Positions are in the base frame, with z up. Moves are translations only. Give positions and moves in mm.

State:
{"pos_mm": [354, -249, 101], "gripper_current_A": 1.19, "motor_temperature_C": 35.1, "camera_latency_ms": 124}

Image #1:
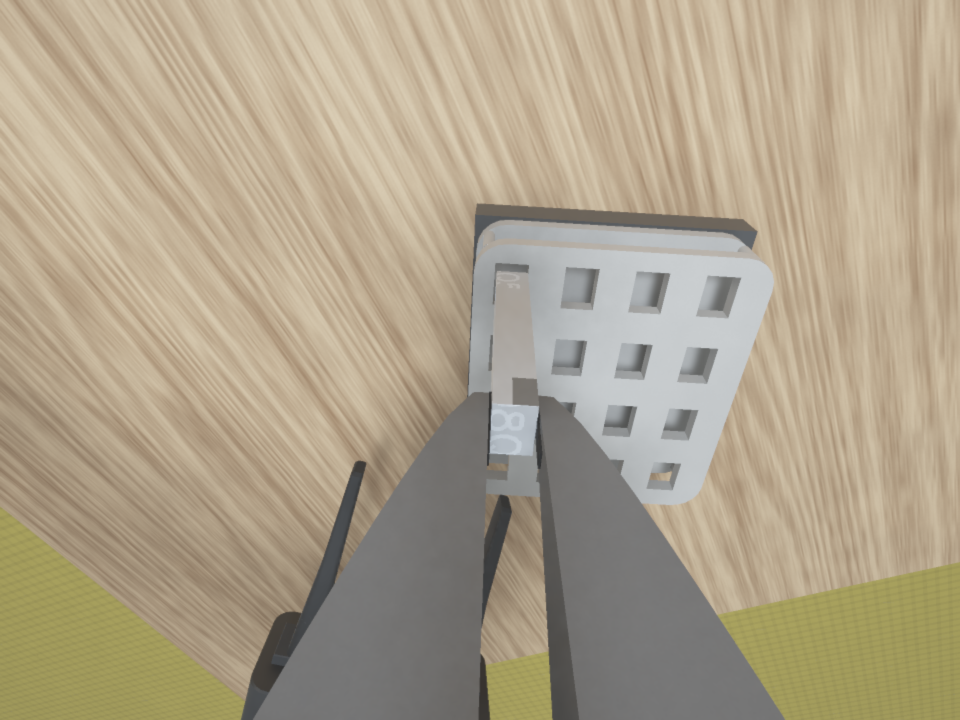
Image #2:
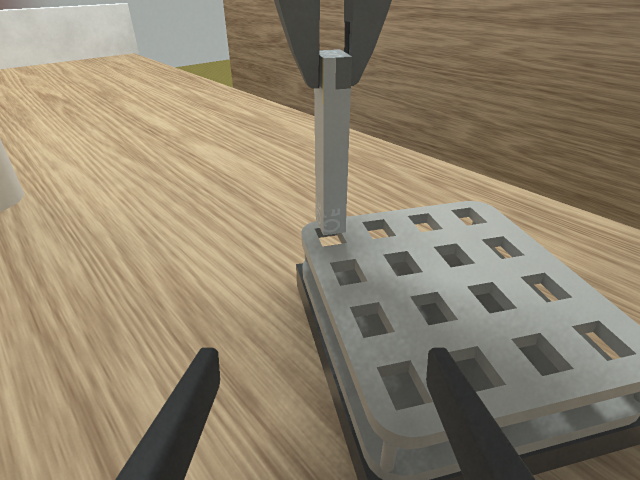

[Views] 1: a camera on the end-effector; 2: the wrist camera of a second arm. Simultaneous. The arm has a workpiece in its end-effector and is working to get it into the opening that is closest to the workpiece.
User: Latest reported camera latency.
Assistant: 124 ms
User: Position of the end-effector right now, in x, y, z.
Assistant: [354, -249, 101]
